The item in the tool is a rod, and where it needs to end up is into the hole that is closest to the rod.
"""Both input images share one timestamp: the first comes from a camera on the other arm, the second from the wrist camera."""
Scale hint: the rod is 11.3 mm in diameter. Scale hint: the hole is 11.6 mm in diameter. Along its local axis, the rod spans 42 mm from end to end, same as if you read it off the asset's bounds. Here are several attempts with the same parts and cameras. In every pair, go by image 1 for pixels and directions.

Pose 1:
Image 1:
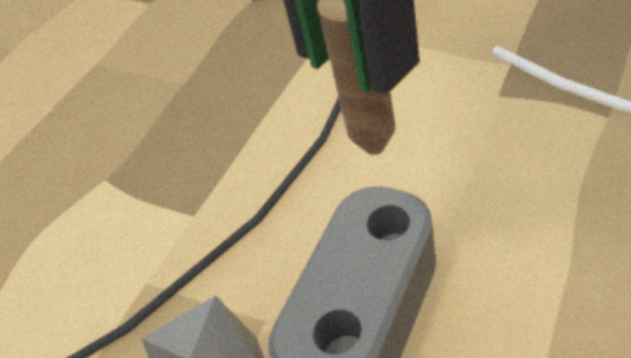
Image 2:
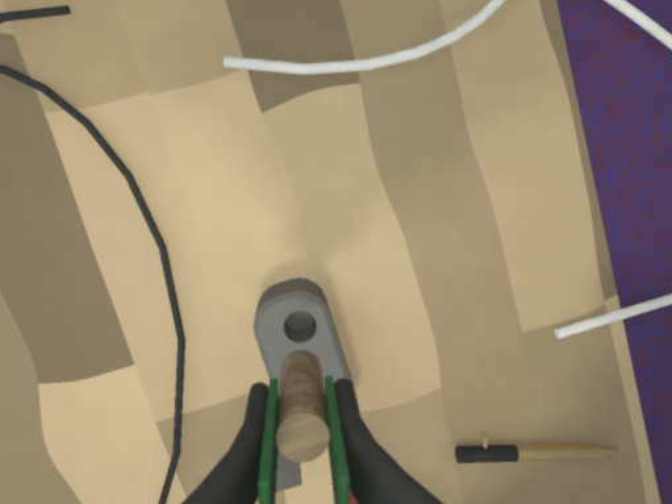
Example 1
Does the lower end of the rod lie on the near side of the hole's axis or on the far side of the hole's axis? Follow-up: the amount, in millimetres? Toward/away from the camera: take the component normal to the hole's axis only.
0.1 mm to the far side
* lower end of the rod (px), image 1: (375, 147)
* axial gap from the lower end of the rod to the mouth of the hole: 29.8 mm

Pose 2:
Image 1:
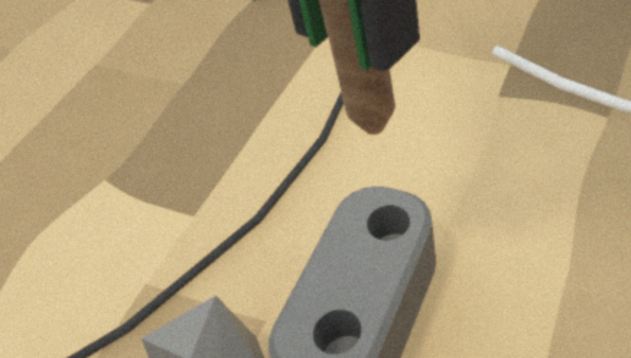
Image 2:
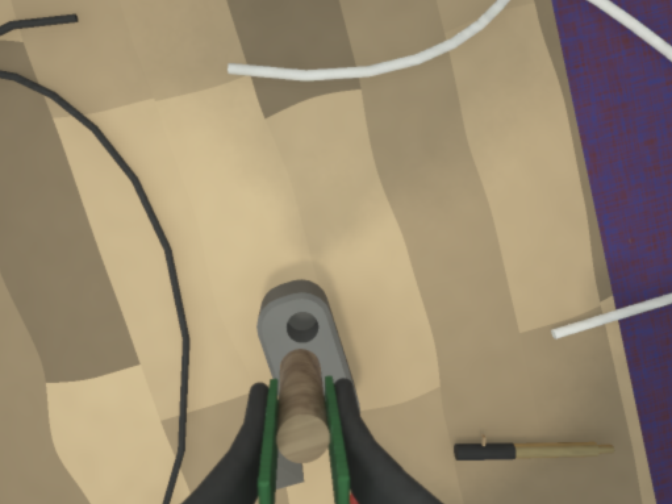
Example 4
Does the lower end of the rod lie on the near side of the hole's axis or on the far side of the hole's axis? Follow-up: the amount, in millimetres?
2.4 mm to the far side
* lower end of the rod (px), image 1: (374, 127)
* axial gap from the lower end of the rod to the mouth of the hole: 34.2 mm

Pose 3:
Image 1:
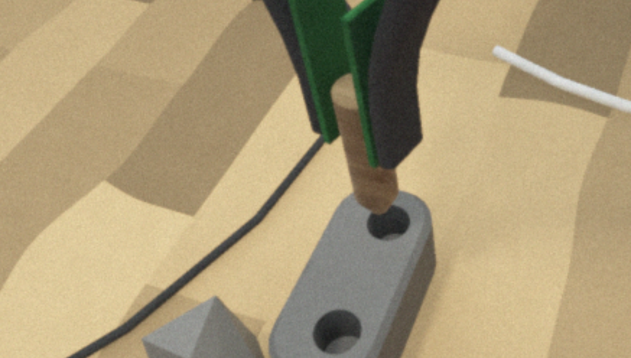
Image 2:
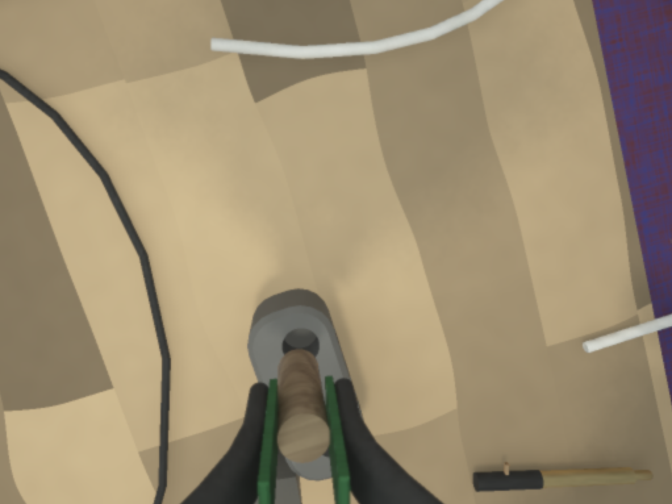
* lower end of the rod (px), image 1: (379, 206)
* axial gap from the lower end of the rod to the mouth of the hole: 7.2 mm

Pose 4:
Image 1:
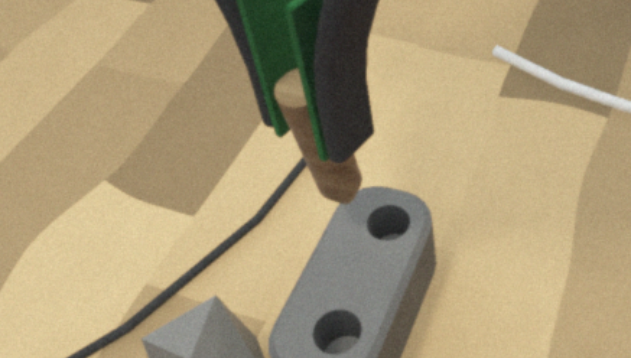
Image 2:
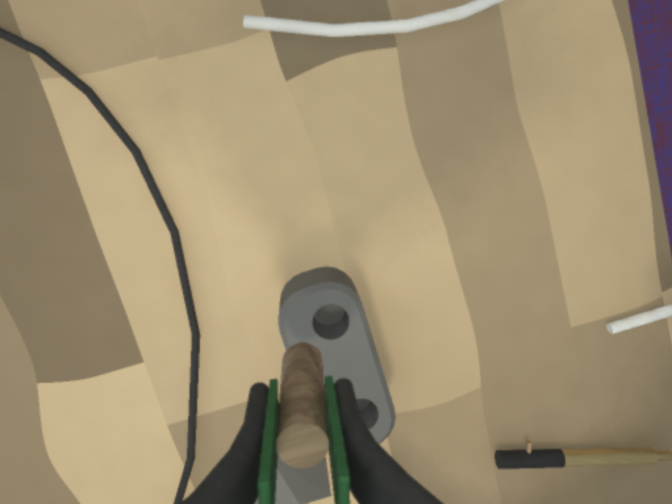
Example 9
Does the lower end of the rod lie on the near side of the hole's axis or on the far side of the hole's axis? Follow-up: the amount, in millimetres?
3.9 mm to the far side
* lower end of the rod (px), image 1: (346, 196)
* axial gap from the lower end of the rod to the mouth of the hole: 9.7 mm
